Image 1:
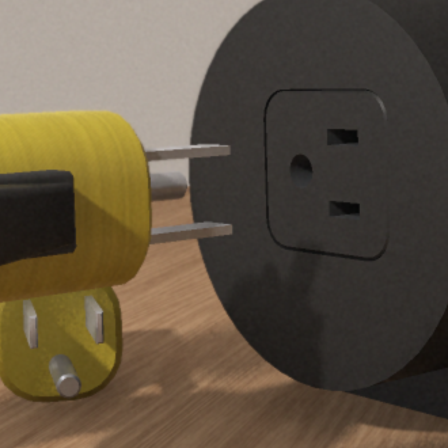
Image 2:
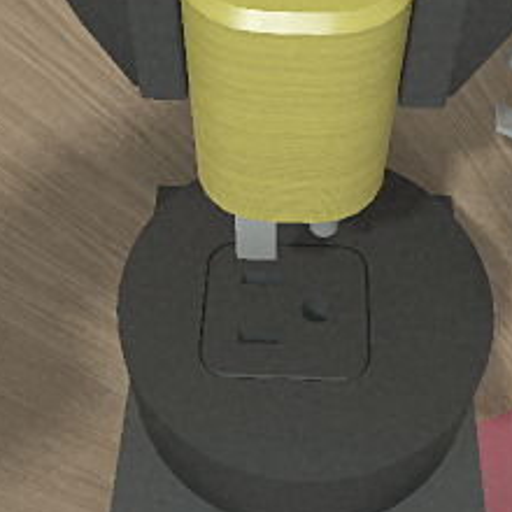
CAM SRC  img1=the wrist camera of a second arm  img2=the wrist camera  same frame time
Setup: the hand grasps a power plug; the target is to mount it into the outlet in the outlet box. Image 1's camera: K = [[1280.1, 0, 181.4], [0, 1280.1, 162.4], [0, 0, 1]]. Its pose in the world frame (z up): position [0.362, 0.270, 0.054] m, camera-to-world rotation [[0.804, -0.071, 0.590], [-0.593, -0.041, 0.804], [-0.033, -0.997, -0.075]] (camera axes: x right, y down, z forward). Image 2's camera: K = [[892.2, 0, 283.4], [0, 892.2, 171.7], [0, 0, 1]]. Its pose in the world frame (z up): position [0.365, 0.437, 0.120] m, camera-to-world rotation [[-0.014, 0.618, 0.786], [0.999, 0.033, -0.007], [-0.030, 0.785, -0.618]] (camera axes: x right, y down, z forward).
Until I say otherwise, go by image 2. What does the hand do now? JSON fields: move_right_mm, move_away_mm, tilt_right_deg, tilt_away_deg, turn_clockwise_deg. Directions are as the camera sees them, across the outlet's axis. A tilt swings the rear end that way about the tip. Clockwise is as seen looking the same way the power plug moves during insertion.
{"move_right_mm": 0.0, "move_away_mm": -0.3, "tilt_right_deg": 0, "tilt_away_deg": 0, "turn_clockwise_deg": 0}
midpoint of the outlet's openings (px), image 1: (323, 172)
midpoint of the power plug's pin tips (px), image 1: (201, 186)
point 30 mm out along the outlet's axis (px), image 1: (187, 186)
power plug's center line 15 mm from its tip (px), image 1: (126, 194)
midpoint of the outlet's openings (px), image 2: (286, 307)
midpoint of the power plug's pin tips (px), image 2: (288, 225)
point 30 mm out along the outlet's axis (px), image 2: (289, 217)
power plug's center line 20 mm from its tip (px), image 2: (291, 150)
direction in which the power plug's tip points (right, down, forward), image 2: [-0.01, 0.61, 0.79]
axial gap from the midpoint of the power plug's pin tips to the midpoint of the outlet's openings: 27.1 mm
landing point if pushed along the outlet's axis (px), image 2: (286, 306)
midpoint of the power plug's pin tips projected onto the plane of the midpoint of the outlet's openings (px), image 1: (323, 174)
